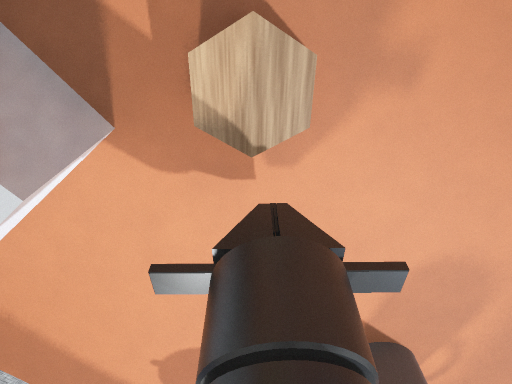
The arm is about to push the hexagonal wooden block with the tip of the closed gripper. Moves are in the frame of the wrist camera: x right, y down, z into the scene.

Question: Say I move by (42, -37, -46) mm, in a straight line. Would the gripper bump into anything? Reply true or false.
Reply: false

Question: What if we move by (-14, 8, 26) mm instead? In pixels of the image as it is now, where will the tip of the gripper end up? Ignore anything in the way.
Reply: (250, 220)

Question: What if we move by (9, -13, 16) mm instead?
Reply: (284, 191)

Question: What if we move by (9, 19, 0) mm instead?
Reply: (287, 241)

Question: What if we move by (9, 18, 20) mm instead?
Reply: (284, 236)

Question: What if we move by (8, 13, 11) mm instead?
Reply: (284, 229)
